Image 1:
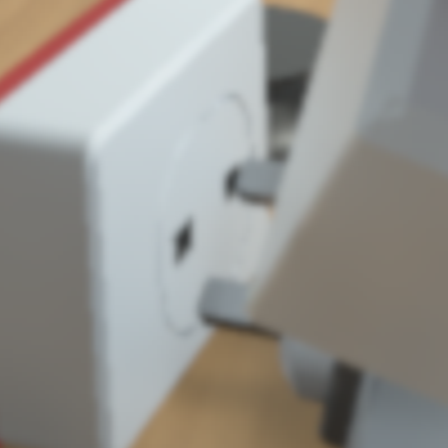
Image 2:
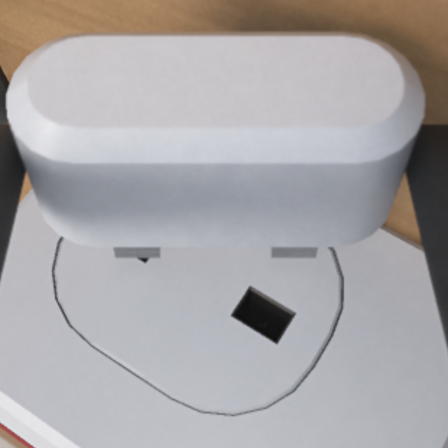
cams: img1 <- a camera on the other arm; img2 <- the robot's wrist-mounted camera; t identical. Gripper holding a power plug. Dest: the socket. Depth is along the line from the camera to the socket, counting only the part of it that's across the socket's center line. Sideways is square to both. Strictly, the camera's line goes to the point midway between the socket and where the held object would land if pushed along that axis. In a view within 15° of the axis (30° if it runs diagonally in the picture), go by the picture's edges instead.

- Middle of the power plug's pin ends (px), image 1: (222, 238)
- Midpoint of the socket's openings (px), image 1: (209, 211)
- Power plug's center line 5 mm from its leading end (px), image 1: (251, 243)
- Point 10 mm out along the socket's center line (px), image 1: (266, 220)
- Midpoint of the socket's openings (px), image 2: (197, 274)
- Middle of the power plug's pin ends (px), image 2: (215, 246)
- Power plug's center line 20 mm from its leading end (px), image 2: (215, 179)
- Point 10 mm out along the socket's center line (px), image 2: (196, 244)
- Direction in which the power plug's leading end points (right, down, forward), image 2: [0.00, 0.57, 0.83]
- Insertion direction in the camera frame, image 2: [0.00, 0.57, 0.83]
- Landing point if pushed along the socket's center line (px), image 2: (215, 253)
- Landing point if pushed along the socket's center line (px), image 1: (209, 235)
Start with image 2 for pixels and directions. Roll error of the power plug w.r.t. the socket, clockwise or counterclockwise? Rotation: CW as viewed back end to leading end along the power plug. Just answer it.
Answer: Counterclockwise
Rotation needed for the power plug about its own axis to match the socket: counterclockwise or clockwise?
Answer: Clockwise
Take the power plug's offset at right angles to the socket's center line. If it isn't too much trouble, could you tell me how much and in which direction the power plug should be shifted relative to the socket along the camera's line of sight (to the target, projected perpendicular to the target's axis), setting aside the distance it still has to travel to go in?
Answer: 3.2 mm toward the camera
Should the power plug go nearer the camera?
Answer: Yes
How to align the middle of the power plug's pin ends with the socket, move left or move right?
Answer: Left
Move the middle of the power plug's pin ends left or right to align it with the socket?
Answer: Left
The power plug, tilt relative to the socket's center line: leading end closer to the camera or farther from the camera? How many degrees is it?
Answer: 0.0°
